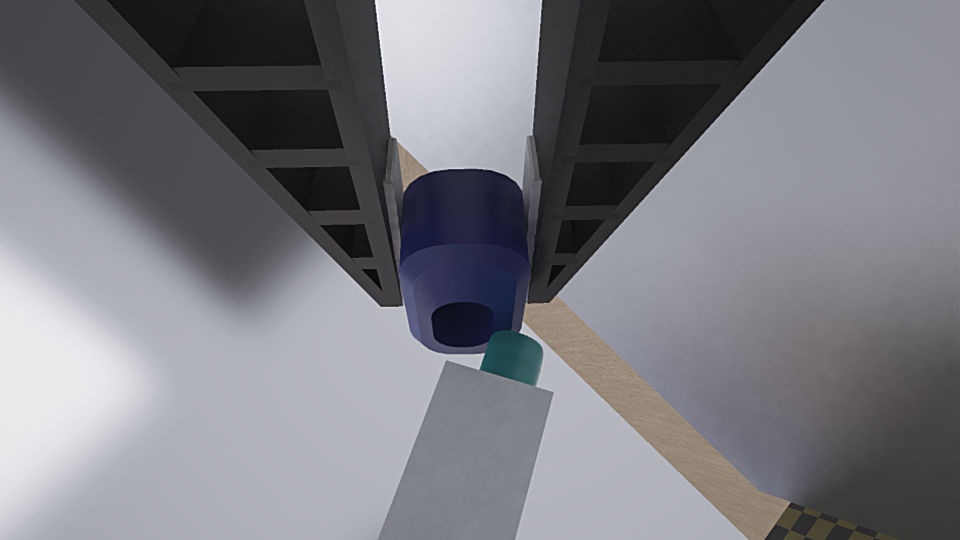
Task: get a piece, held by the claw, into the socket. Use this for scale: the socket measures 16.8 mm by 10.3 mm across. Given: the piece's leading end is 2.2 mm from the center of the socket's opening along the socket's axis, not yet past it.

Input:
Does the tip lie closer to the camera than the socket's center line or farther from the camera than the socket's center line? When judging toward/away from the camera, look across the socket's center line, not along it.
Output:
Farther
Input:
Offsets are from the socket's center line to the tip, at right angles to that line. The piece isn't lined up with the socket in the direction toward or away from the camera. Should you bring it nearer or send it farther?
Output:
Nearer
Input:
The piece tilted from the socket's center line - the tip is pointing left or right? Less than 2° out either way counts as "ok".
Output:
Right
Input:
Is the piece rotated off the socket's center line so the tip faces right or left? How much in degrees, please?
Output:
19.4° right
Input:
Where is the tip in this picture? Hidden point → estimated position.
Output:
(516, 352)
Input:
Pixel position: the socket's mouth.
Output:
(463, 326)
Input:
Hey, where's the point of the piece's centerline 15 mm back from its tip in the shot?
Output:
(491, 433)
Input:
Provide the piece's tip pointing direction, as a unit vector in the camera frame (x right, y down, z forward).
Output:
[0.30, -0.79, 0.53]
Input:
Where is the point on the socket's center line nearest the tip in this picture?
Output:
(463, 338)
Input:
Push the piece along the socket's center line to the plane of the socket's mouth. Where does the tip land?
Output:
(515, 341)
